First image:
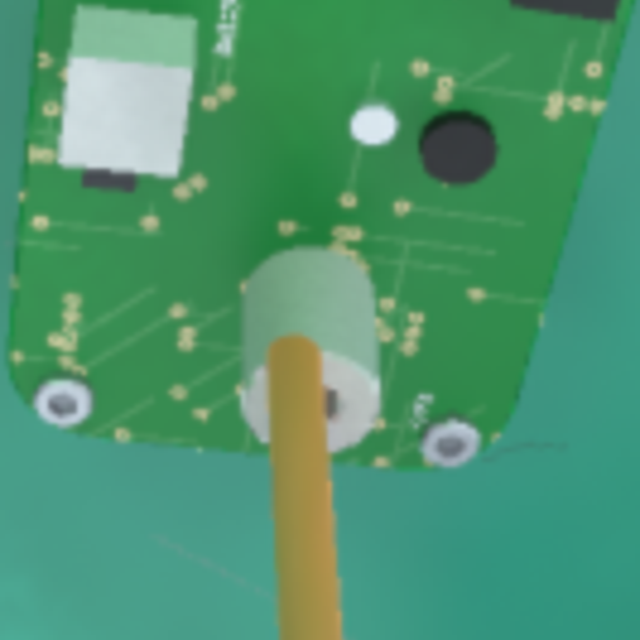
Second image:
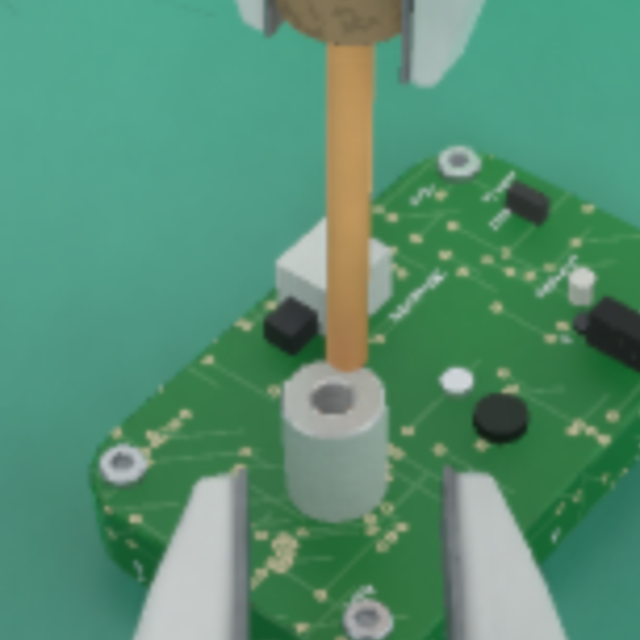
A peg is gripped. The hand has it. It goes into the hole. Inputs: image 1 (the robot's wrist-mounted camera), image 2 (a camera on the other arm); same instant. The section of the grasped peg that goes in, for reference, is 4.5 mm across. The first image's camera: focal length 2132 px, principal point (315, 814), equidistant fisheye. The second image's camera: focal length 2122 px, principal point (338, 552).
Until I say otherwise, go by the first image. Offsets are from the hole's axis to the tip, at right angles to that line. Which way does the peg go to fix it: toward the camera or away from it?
Away from the camera, 5.6 mm.
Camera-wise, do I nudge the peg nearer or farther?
farther
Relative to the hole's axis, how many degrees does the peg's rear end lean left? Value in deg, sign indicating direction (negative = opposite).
-2
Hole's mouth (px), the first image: (311, 407)
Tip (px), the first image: (293, 356)
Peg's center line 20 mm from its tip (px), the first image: (303, 522)
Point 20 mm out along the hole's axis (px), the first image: (314, 577)
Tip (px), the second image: (347, 357)
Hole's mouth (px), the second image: (332, 396)
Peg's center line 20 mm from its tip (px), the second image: (348, 223)
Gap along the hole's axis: 0.2 mm
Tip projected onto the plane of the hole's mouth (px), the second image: (347, 358)
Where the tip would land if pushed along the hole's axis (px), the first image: (293, 354)
